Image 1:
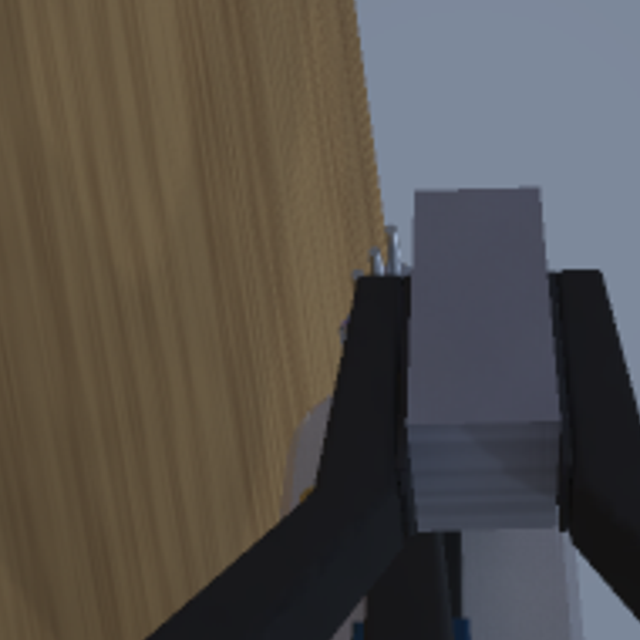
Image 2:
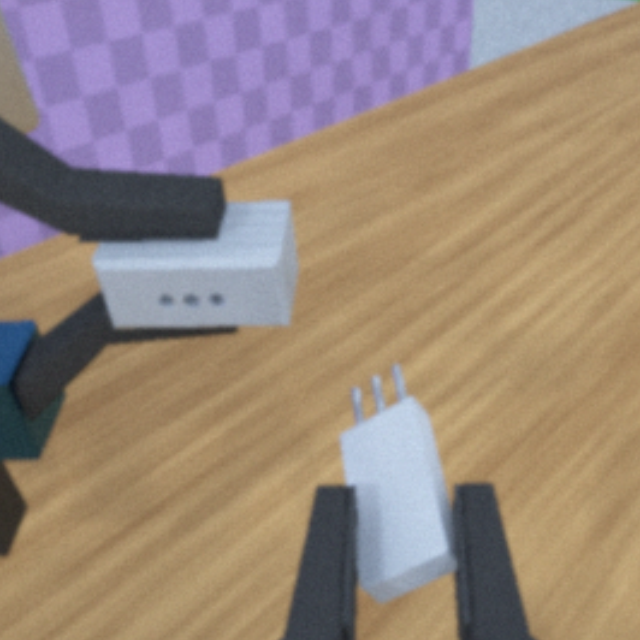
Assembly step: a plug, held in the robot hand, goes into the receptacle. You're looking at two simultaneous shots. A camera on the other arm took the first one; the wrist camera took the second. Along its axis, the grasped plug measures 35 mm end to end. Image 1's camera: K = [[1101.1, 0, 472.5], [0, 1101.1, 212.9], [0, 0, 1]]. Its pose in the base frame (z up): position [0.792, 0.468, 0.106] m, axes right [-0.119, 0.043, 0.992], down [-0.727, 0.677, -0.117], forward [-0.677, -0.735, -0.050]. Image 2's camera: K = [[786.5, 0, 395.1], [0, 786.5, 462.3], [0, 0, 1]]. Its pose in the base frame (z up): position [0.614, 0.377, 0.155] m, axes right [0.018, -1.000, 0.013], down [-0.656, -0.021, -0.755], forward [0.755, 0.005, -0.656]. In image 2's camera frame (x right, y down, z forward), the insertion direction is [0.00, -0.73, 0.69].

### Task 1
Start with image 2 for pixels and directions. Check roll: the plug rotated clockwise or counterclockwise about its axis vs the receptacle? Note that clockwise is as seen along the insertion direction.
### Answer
counterclockwise

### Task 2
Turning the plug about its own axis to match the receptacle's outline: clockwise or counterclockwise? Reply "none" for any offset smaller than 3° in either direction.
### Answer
clockwise

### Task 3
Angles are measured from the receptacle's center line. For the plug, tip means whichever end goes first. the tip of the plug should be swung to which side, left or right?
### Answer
right

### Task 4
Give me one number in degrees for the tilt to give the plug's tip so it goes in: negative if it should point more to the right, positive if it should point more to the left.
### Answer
-8°

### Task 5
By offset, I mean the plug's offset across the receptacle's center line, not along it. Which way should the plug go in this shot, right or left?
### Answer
It should go left.

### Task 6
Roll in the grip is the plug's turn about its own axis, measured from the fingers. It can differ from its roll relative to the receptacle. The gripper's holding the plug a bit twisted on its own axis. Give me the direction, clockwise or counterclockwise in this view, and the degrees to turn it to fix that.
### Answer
Clockwise, 29°

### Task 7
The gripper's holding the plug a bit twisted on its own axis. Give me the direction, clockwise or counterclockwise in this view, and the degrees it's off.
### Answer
Counterclockwise, 29°

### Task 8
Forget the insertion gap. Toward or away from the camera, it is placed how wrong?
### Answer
Too far away from the camera

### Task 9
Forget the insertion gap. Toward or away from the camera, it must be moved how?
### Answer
Toward the camera
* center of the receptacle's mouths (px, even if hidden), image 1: [476, 413]
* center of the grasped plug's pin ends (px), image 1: [374, 251]
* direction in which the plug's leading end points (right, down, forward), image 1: [-0.01, -0.62, -0.79]
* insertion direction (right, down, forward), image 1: [-0.02, -0.72, -0.69]
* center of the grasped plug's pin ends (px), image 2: [375, 379]
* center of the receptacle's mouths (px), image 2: [191, 301]
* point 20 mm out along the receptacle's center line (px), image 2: [162, 398]
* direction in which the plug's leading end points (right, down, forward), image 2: [-0.14, -0.72, 0.68]
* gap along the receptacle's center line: 4.3 mm
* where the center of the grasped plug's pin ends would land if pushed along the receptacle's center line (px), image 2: [375, 360]
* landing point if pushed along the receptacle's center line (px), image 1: [371, 224]

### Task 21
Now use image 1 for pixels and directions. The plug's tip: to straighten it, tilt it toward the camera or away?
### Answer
Away, by 8°.
